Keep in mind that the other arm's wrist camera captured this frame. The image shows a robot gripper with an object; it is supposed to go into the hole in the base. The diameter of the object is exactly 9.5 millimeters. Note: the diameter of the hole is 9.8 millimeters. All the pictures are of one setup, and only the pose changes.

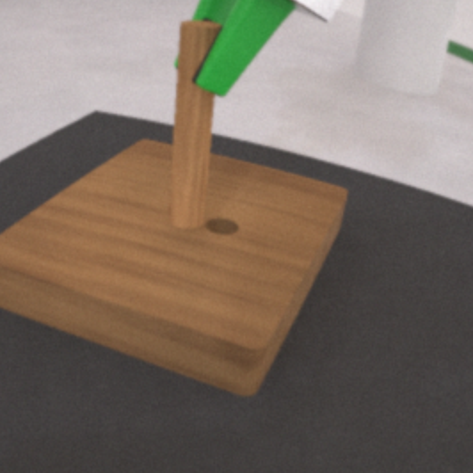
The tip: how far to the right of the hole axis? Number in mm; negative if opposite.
-10.2
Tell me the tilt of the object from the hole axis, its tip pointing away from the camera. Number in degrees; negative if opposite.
0
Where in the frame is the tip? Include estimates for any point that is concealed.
(186, 220)
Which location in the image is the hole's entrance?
(222, 226)

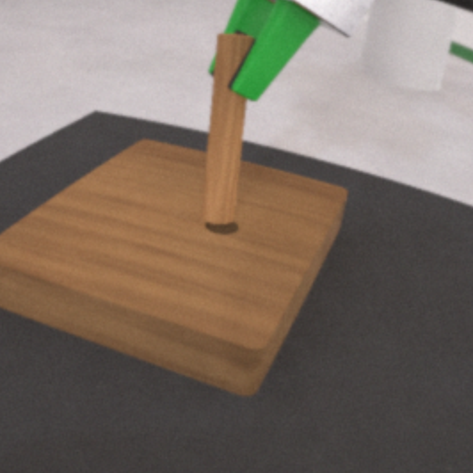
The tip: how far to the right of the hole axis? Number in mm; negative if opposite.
-1.6
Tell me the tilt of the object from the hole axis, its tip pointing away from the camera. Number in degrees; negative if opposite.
-5
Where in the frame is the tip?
(217, 217)
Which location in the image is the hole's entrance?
(222, 226)

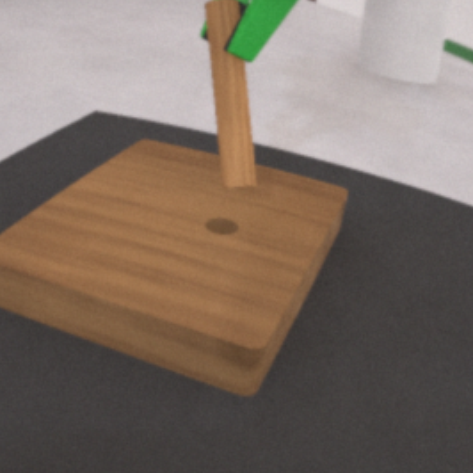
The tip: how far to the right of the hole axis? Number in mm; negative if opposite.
3.6
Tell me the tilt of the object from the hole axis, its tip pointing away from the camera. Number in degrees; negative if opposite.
-26
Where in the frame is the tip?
(239, 186)
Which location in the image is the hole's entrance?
(222, 226)

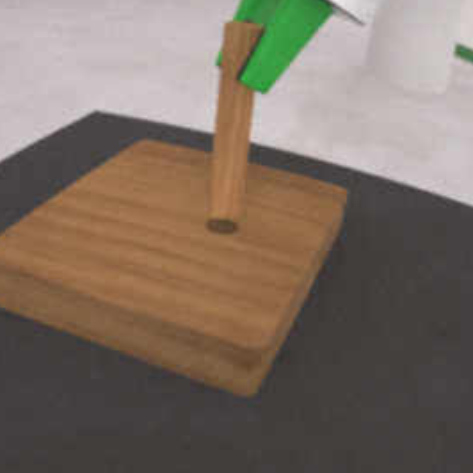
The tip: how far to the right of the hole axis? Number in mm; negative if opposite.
0.0
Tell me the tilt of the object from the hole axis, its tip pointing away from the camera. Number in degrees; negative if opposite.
0
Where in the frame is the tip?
(223, 211)
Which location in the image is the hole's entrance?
(222, 226)

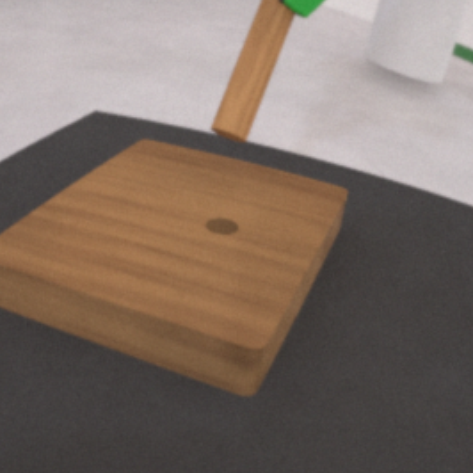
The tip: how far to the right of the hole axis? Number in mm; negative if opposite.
-1.0
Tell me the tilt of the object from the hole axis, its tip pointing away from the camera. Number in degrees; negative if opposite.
-30
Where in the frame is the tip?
(228, 135)
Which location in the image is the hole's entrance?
(222, 226)

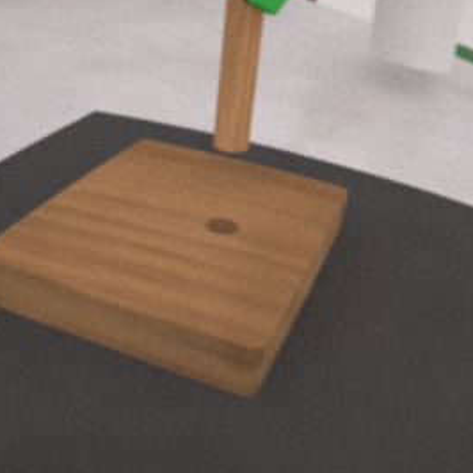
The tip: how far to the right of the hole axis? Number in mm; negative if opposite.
0.0
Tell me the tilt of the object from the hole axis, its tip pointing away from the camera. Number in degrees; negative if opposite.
0
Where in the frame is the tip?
(230, 145)
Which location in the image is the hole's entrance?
(222, 226)

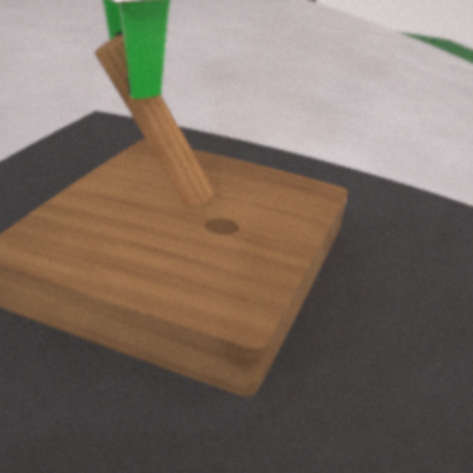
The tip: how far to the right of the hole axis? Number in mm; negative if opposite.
-7.7
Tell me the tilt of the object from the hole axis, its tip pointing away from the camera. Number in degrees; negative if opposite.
11
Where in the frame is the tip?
(198, 196)
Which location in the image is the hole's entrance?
(222, 226)

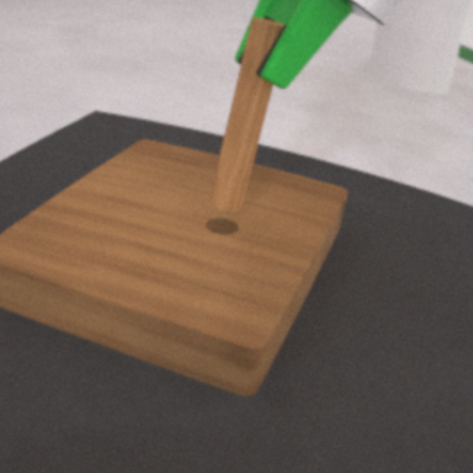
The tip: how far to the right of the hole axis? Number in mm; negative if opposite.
0.2
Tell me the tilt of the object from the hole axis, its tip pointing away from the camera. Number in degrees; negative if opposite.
-2
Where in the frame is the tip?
(225, 203)
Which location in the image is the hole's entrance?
(222, 226)
